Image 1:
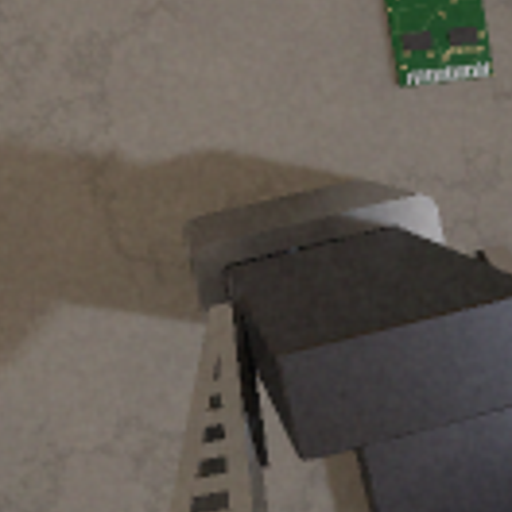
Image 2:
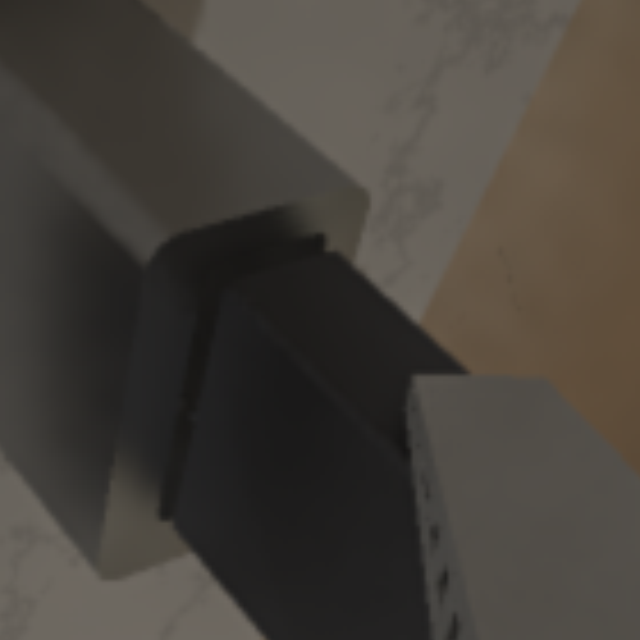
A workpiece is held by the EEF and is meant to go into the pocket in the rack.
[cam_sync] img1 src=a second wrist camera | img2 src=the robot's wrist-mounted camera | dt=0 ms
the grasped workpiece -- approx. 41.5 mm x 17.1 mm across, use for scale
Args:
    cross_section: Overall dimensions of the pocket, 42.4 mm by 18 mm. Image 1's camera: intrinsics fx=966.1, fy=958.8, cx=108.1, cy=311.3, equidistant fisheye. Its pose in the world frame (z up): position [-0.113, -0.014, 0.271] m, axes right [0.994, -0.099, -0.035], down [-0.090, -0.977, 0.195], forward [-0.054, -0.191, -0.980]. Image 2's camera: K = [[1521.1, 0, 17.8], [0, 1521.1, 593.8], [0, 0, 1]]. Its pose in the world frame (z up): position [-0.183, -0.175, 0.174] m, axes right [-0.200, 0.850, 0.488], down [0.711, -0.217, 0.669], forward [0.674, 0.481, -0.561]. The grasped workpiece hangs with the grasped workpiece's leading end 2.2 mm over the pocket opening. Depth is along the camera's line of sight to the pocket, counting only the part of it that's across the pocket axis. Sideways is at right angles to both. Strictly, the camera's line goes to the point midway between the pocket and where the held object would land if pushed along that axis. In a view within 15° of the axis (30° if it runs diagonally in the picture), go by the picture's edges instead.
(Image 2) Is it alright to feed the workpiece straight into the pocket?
Yes. It's lined up and straight, so push it straight in.
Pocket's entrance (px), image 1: [320, 283]
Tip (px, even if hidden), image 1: [322, 283]
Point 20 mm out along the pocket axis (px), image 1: [338, 299]
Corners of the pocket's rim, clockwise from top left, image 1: [219, 266], [402, 222], [417, 299], [237, 343]
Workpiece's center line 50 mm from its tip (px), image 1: [377, 332]
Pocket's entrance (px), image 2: [237, 386]
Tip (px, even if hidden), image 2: [249, 396]
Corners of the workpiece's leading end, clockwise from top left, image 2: [225, 281], [336, 249], [268, 491], [172, 526]
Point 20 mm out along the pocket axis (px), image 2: [332, 485]
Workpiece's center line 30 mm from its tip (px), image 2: [395, 553]
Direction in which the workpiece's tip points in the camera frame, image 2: [-0.48, -0.68, 0.55]
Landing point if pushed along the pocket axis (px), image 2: [239, 386]
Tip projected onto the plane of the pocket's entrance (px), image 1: [320, 281]
